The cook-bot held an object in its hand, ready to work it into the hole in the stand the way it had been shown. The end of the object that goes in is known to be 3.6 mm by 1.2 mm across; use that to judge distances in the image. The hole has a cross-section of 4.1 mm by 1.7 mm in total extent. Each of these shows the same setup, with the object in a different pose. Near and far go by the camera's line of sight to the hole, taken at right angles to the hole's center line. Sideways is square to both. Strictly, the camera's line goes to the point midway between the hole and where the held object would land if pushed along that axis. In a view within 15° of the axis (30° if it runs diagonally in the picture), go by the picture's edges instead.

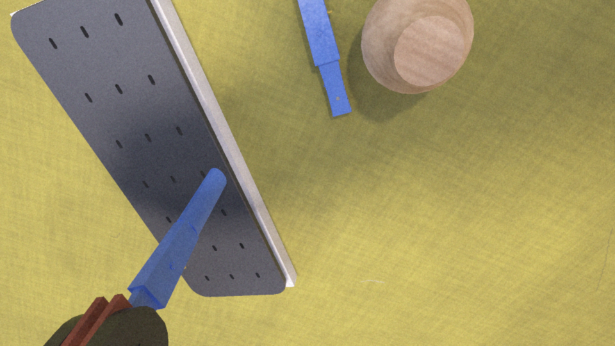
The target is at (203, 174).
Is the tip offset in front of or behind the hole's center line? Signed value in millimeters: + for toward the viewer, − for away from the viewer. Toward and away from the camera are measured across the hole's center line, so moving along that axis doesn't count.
9
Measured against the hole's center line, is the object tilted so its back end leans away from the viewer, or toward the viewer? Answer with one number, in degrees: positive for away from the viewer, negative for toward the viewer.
-5
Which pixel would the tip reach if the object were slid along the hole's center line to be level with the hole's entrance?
(222, 169)

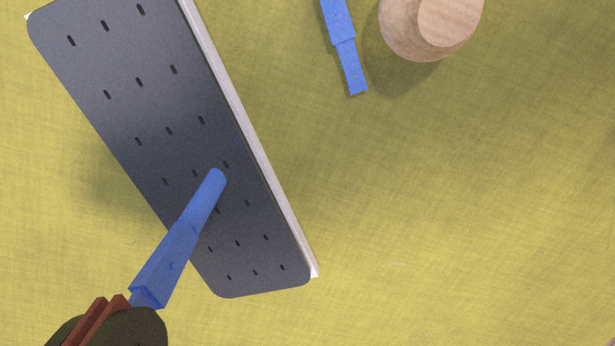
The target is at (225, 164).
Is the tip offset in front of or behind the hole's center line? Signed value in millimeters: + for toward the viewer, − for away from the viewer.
0
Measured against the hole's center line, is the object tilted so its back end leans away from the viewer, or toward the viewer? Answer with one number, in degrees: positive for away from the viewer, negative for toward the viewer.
0
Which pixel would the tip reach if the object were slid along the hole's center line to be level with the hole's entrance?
(225, 164)

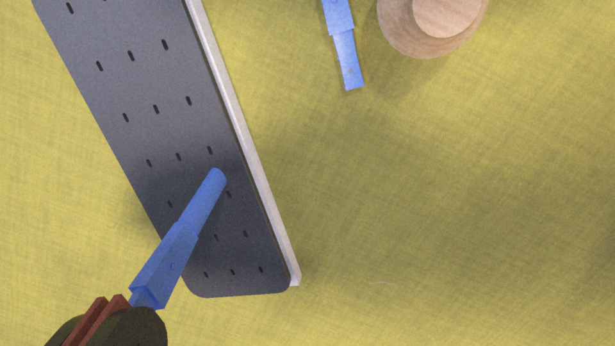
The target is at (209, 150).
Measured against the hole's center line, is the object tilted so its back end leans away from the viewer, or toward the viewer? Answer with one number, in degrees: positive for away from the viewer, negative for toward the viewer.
-1
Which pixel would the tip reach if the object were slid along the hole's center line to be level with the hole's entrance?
(224, 168)

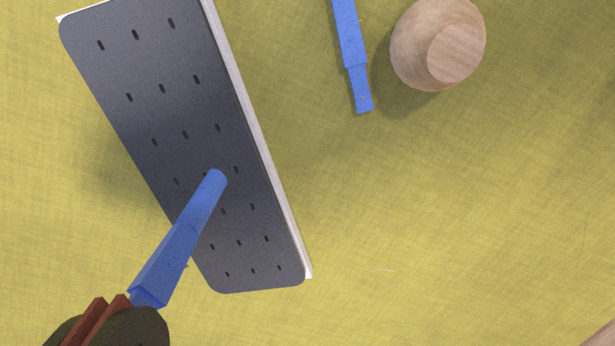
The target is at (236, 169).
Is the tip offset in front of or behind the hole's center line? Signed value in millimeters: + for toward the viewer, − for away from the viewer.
5
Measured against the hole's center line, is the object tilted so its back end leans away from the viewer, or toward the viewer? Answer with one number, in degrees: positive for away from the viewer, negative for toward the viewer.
0
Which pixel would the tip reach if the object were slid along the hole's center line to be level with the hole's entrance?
(230, 156)

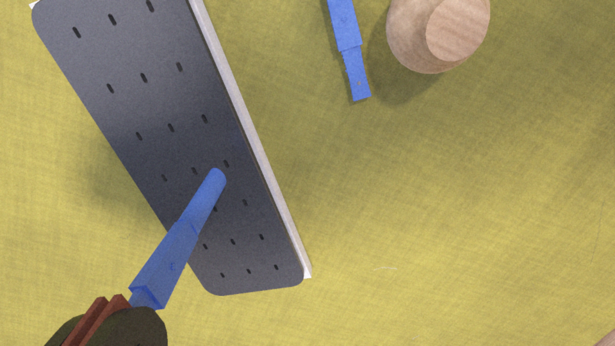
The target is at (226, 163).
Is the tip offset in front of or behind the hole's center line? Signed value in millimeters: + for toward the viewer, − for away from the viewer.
0
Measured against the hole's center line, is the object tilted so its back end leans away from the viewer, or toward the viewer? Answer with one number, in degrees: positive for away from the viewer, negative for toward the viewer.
0
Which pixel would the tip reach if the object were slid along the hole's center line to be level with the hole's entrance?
(226, 163)

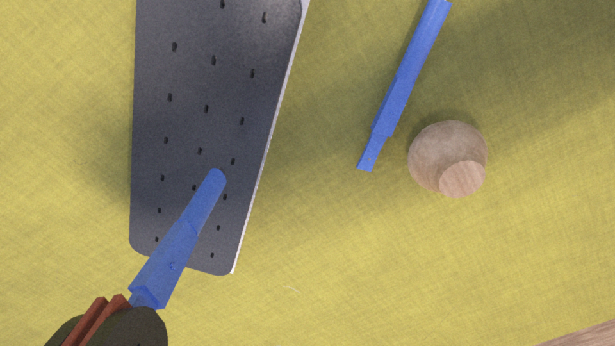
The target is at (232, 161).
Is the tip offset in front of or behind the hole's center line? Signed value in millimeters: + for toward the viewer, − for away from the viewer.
4
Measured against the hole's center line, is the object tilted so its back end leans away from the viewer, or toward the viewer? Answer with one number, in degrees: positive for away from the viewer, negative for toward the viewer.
0
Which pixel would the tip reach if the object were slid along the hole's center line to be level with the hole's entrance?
(232, 153)

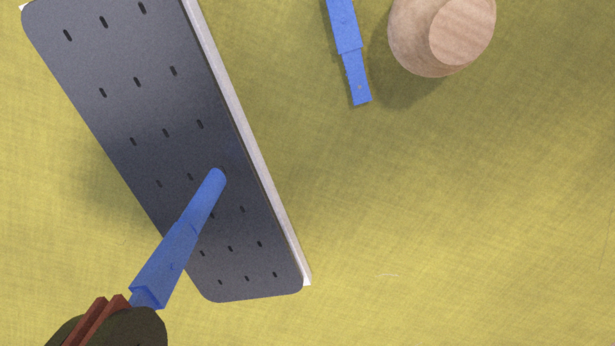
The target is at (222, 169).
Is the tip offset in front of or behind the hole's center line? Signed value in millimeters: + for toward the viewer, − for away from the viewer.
0
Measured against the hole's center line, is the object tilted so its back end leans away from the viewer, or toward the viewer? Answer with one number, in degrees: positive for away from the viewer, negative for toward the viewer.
0
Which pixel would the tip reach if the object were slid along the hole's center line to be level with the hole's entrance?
(222, 169)

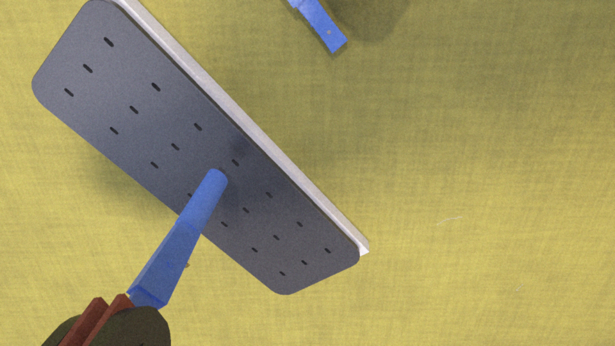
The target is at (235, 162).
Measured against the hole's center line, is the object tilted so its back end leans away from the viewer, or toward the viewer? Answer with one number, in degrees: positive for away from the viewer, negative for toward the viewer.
-2
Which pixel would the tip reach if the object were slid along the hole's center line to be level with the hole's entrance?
(227, 162)
